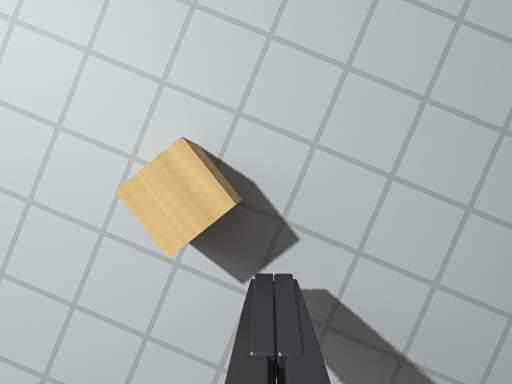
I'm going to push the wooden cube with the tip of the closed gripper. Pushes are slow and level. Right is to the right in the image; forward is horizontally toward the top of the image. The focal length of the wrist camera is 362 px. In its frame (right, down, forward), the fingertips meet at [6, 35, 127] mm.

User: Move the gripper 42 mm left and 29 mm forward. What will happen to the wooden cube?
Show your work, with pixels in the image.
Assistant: The push goes from [273, 292] to [155, 209].
In the image, it goes mostly left.
The center of mass is at [185, 195].
The push's line passes below the center of mass.
Pushing left, below the center of mass, turns it clockwise.
Answer: It slides, and turns clockwise by about 45° (seen from above).
